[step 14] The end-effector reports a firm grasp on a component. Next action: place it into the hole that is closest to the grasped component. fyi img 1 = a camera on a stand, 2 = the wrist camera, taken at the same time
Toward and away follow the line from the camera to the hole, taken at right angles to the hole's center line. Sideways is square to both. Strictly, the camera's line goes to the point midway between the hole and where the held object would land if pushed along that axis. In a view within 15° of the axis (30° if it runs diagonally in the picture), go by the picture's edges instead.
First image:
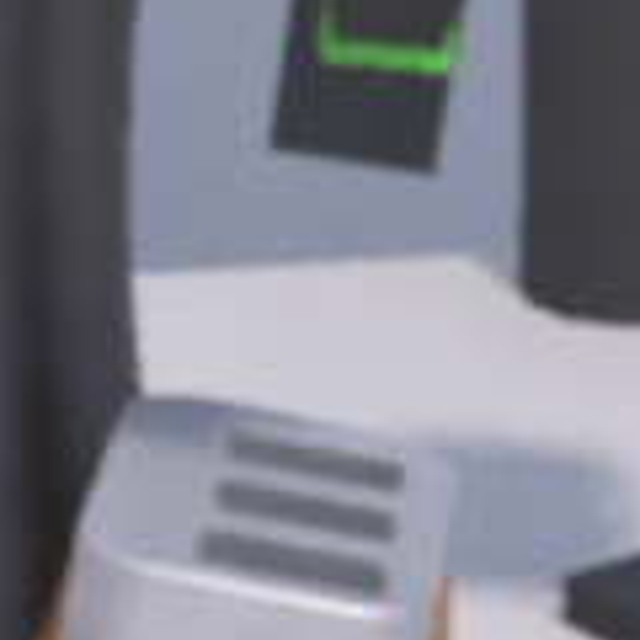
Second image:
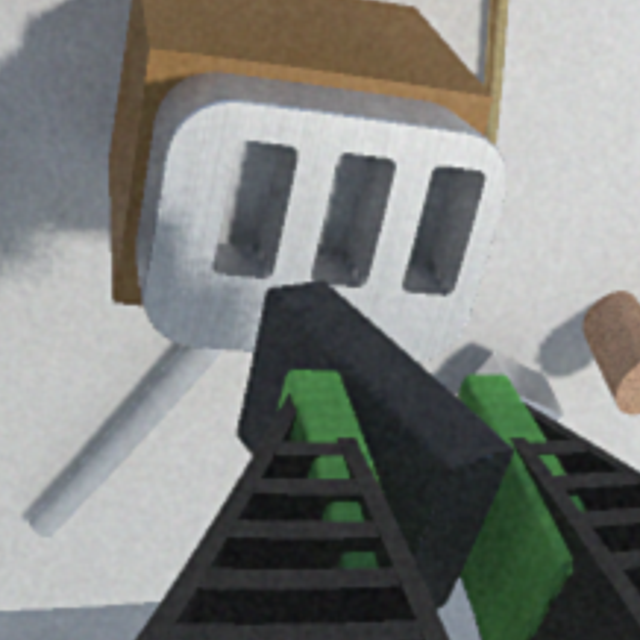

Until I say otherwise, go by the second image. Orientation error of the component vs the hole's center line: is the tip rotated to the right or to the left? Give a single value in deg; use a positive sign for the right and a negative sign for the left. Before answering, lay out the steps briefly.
Tip at (280, 361)
30 mm back along its center line: (420, 512)
If it were straight, that would be at (336, 518)
The difference has a component of 81.8 px to the right
At about 9.9 px/mm, that's 81.8 / 9.9 = 8.3 mm
Its rear end leans asin(8.3 / 30) = 16° that way, so its tip points to the left
So: -16

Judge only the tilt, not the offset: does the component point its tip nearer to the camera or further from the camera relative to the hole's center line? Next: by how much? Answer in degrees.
nearer, 12°

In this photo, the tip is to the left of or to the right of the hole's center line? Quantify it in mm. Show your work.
Tip at (280, 361), hole at (255, 211)
Gap along the axis ≈ 43.3 mm
Pushed straight in, it lands at (228, 225)
Its miss has a component of 30.4 px to the left
Scale that way ≈ 5.94 px/mm
Offset = 30.4 / 5.94 = 5.1 mm
So: left, 5.1 mm

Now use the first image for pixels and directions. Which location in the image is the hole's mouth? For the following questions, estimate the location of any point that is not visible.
(315, 462)

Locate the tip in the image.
(353, 143)

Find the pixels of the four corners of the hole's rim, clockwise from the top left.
(230, 430), (406, 465), (402, 495), (222, 458)

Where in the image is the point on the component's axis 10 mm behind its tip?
(363, 82)

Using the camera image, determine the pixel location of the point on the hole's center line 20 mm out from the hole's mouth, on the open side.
(342, 322)

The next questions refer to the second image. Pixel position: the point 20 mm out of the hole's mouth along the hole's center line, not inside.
(280, 263)

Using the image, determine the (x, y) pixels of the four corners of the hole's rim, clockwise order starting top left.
(236, 138), (300, 146), (272, 279), (210, 273)

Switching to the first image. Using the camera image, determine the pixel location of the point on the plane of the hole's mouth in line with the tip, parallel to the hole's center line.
(296, 447)

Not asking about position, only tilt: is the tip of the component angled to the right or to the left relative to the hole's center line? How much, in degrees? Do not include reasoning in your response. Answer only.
right, 1°

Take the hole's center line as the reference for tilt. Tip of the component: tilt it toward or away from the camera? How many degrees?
Toward, 20°

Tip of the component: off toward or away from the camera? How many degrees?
Away, 20°
